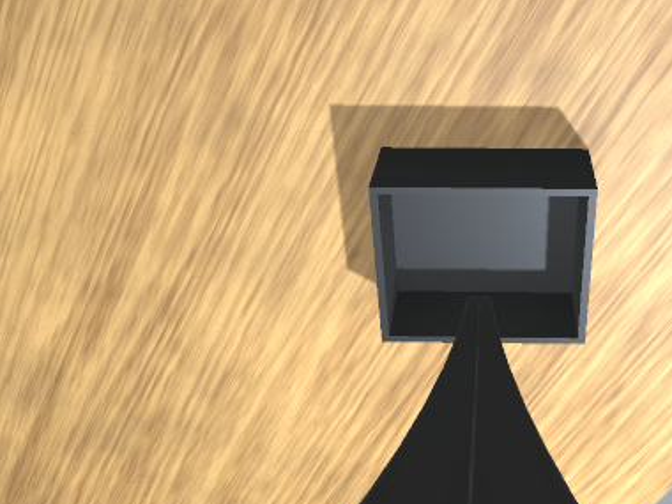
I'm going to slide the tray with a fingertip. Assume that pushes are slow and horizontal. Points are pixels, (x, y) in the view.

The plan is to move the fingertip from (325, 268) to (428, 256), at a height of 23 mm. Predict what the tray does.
It slides along with almost no turn.
